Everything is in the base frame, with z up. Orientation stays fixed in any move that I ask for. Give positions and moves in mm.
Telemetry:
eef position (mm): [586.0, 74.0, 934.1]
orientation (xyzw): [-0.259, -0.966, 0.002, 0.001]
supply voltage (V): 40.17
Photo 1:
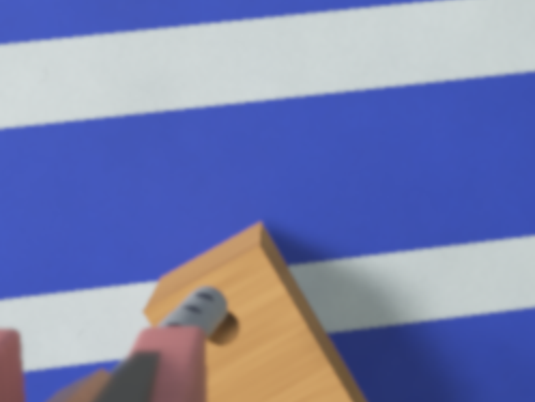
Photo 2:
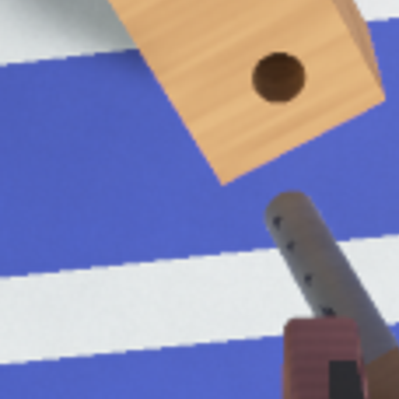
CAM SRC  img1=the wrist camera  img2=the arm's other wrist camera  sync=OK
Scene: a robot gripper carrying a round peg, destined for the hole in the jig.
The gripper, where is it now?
[586.0, 74.0, 934.1]
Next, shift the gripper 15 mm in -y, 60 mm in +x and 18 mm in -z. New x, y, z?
[646.0, 59.0, 916.1]
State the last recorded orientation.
[-0.259, -0.966, 0.002, 0.001]
